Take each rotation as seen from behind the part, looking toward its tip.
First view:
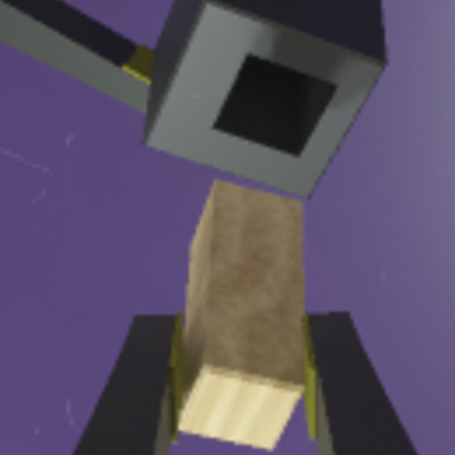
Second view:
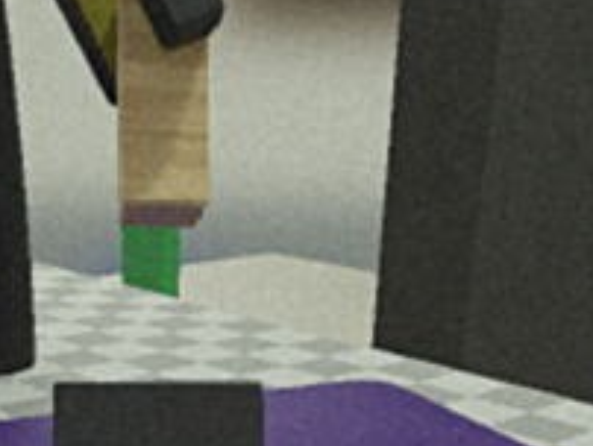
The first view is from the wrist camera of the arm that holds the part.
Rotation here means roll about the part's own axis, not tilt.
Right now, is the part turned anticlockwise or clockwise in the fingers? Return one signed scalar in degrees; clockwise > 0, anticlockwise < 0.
17
